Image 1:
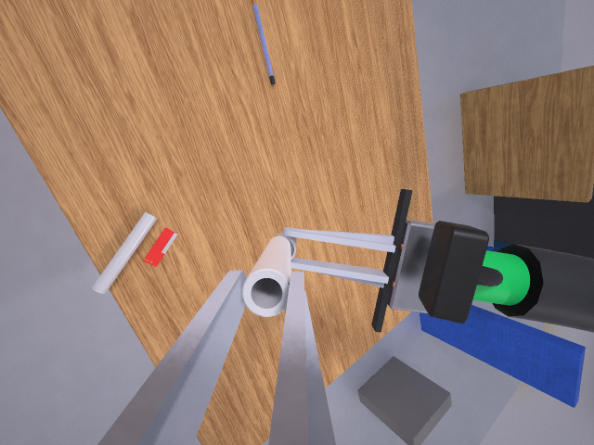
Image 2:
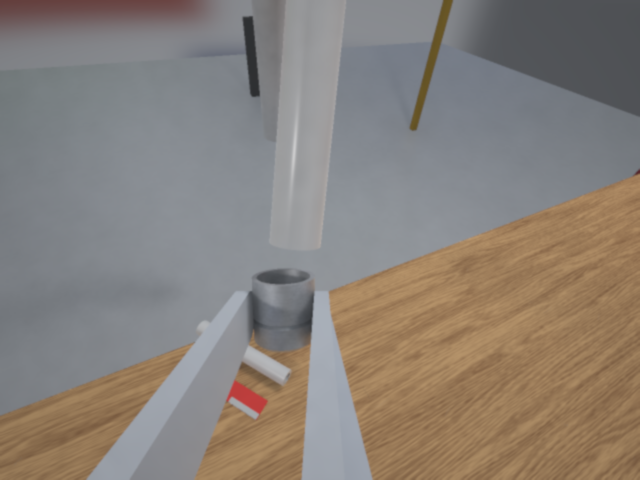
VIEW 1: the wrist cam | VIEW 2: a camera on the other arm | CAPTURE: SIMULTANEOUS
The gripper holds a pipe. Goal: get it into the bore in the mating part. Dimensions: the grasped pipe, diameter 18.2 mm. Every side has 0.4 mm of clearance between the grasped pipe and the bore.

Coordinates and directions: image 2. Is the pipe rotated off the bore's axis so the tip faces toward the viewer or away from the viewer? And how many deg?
3° away
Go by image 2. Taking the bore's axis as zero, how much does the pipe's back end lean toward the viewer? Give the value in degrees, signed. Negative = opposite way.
3
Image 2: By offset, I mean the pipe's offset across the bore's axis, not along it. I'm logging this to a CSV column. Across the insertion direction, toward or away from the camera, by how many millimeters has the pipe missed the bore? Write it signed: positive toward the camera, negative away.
-2.2
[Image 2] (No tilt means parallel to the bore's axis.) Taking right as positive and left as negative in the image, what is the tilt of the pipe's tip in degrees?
-6°
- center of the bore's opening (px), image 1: (282, 249)
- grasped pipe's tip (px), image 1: (279, 247)
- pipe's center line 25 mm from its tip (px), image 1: (277, 252)
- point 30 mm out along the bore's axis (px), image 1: (279, 259)
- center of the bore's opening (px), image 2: (283, 276)
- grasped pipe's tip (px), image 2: (295, 244)
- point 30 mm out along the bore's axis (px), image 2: (281, 190)
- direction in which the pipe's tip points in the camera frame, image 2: [-0.10, 0.97, 0.21]
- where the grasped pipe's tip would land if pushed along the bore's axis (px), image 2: (295, 274)
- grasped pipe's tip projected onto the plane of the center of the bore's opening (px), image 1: (280, 244)
